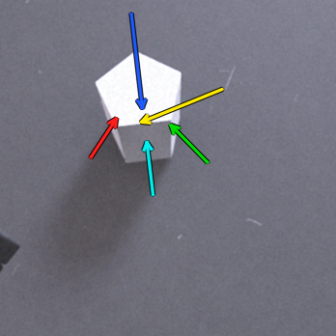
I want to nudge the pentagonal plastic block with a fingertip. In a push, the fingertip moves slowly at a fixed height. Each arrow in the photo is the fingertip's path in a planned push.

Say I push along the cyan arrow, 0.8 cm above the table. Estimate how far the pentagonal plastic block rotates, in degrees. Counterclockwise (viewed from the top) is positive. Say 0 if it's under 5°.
0
